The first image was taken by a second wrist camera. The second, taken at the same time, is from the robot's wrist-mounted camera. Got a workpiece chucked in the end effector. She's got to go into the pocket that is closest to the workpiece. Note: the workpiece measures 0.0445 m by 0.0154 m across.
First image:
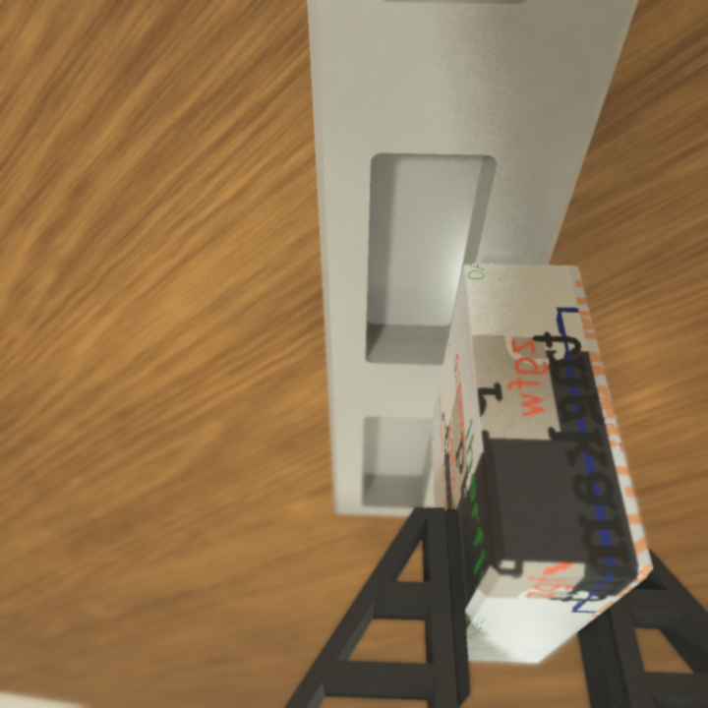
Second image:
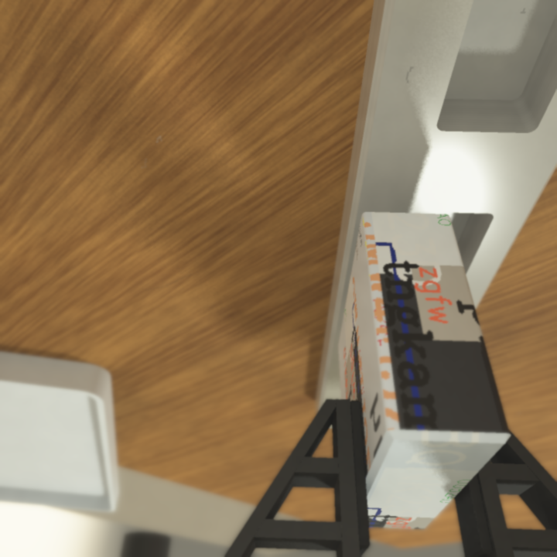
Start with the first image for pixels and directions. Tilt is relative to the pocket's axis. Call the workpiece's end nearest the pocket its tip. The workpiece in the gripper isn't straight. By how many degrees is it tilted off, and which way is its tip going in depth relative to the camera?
1.8°, tip toward the camera
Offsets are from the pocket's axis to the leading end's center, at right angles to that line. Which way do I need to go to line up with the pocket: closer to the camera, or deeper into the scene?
Closer to the camera.
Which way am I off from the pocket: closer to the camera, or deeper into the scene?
Deeper into the scene.
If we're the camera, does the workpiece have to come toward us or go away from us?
toward us
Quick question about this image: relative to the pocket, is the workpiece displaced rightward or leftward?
It's displaced rightward.
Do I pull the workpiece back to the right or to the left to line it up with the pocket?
left
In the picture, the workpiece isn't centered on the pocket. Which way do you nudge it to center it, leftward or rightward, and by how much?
Leftward, 10 mm
